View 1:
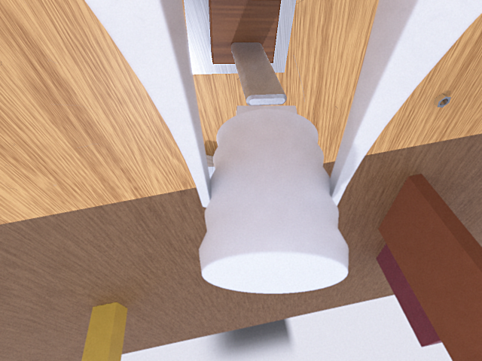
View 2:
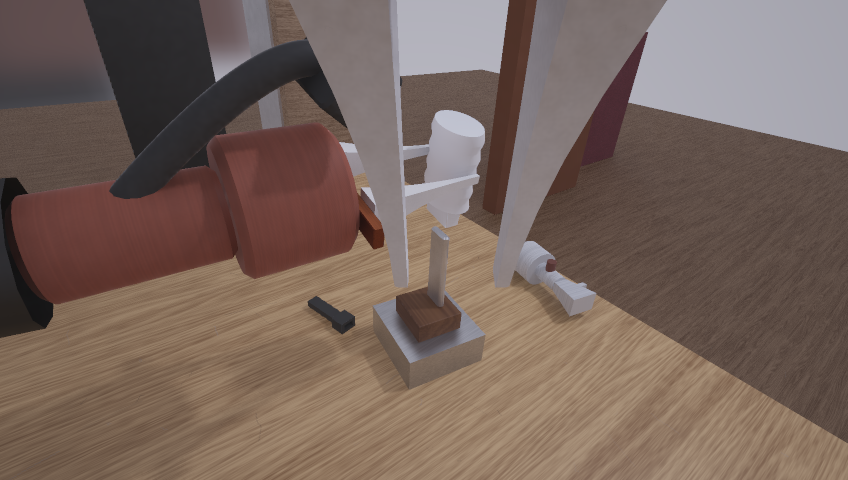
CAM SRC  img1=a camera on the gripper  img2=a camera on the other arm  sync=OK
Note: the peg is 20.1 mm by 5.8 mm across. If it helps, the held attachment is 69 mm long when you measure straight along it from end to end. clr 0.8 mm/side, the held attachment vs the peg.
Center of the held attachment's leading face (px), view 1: (265, 115)
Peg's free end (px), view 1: (267, 101)
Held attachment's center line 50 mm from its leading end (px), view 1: (270, 212)
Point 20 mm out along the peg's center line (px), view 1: (277, 127)
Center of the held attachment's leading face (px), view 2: (441, 216)
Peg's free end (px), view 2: (440, 231)
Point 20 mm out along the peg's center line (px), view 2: (442, 206)
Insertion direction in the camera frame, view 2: [-0.04, 0.86, 0.51]
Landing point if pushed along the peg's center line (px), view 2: (440, 235)
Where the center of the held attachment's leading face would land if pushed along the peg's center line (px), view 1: (259, 97)
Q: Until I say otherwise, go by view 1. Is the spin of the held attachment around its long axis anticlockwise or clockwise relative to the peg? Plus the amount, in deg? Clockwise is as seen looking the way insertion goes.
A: Anticlockwise, 4 degrees
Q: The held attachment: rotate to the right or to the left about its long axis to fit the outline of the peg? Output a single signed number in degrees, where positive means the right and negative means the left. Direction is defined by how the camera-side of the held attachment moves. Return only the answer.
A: +4
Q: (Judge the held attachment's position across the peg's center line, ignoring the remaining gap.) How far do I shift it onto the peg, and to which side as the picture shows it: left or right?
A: 2.9 mm to the right
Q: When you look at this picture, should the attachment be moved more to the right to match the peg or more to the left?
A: right
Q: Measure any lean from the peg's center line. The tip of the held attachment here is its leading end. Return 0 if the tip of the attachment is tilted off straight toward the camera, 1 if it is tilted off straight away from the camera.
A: 1
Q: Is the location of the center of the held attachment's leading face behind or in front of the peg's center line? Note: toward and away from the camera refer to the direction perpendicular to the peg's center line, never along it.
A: In front
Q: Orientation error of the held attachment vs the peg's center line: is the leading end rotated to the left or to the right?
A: Right
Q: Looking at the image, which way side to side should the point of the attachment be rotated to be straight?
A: Left
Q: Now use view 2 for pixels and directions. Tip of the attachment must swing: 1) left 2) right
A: 2
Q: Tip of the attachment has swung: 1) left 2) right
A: 1
